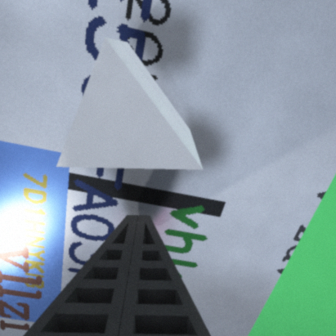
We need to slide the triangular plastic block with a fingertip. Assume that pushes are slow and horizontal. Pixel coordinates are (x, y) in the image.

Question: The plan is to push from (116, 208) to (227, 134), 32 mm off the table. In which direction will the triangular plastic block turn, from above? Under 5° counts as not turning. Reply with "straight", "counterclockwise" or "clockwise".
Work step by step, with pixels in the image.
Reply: In the image, it goes mostly right.
The center of mass is at (131, 113). Projected to the push's height, it's at (126, 122).
The push's line passes below the center of mass.
Pushing right, below the center of mass, turns it counterclockwise.
Answer: counterclockwise
